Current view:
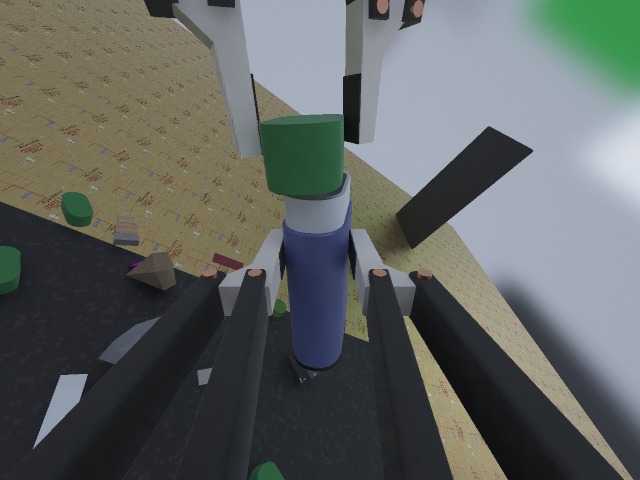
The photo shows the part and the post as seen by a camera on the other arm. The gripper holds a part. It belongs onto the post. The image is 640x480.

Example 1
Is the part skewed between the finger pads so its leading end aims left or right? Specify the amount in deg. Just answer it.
0 degrees

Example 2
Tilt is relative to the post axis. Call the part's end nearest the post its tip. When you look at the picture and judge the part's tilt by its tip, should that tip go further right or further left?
The tip should go further left.

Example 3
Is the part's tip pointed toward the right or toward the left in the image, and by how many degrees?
Toward the right, 2°

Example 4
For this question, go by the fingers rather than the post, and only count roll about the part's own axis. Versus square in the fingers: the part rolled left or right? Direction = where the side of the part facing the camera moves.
left

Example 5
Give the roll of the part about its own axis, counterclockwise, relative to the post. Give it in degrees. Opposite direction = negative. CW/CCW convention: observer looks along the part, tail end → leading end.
+4

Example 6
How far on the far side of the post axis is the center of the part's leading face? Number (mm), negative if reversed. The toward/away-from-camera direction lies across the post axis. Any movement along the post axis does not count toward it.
-3

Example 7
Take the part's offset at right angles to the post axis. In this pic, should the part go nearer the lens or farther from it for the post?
Farther

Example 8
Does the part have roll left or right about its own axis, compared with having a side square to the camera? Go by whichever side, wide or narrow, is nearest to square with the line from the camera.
left

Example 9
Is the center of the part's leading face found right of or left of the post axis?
left

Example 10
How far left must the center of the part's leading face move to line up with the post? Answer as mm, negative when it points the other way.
-4

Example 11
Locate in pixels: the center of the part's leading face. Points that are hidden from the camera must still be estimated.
(309, 176)

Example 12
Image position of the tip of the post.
(320, 181)

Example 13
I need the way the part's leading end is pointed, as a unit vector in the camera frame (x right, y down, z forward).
[0.04, 0.87, 0.48]

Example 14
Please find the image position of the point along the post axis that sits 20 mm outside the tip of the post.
(319, 133)

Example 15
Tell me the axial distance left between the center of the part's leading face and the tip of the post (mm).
3 mm

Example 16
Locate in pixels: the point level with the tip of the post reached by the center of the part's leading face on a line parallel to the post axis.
(309, 184)
